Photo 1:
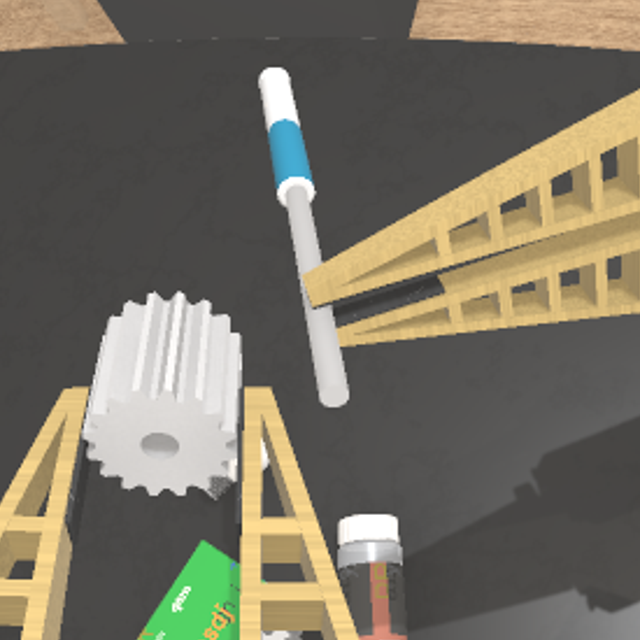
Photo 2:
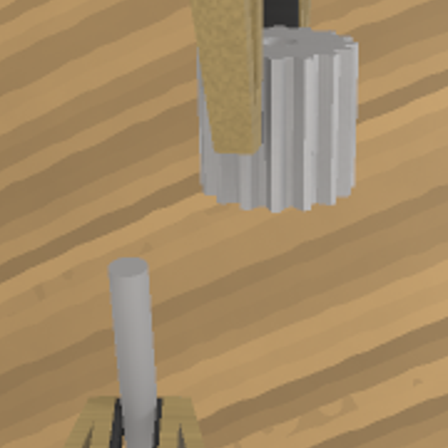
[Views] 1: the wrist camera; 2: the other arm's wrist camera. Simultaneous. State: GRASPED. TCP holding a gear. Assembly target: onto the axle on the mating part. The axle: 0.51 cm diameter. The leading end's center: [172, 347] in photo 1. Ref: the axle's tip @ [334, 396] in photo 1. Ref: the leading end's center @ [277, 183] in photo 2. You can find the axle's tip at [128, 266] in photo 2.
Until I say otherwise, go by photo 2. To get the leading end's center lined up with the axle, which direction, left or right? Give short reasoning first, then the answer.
Leading end at [277, 183], axle at [128, 266]
Gap along the axis ≈ 1.0 mm
Pushed straight on, it lands at [277, 189]
Its miss has a component of 150.9 px right
Scale that way ≈ 7.39 px/mm
Offset = 150.9 / 7.39 = 20.4 mm
Final answer: Left

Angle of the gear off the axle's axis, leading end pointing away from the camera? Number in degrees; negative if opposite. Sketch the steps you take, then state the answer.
If it were straight, the gear would be seen about 65° from end-on
It's seen about 69° from end-on
Its back end leans 69 - 65 = 4° farther from the camera, so its leading end points closer to the camera
Final answer: -4

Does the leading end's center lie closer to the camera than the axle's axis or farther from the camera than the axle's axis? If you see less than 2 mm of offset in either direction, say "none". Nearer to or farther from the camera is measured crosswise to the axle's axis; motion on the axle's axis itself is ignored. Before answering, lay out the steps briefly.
Photo 2: leading end at [277, 183], axle at [128, 266]
Photo 1: leading end at [172, 347], axle at [334, 396]
Let g be the gap along the axis, d the offset away from photo 2's camera, and s the offset to the right in photo 2
s ≈ 20.4 mm
In photo 2 it looks 10.5 mm out along the axis: 0.87 g + 0.5 d - 0.05 s = 10.5
In photo 1 it looks -23.7 mm across the axis (right is positive): -0.99 d - 0.13 s = -23.7
Solving: g = 1.0 mm, d = 21.3 mm
Final answer: Farther
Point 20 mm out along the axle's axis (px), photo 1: [350, 483]
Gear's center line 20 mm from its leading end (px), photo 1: [160, 439]
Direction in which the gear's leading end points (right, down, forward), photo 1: [0.00, -0.68, 0.74]
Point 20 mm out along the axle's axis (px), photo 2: [117, 120]
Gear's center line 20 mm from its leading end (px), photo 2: [277, 50]
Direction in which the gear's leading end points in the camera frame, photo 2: [0.01, 0.83, 0.55]
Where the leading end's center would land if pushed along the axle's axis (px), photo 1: [172, 343]

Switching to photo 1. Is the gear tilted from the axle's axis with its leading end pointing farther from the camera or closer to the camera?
Closer

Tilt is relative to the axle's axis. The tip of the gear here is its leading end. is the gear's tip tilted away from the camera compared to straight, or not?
no

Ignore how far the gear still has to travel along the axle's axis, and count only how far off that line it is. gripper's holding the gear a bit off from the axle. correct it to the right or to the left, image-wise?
to the right

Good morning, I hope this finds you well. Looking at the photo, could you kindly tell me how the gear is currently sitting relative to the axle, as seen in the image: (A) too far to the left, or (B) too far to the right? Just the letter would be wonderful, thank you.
A
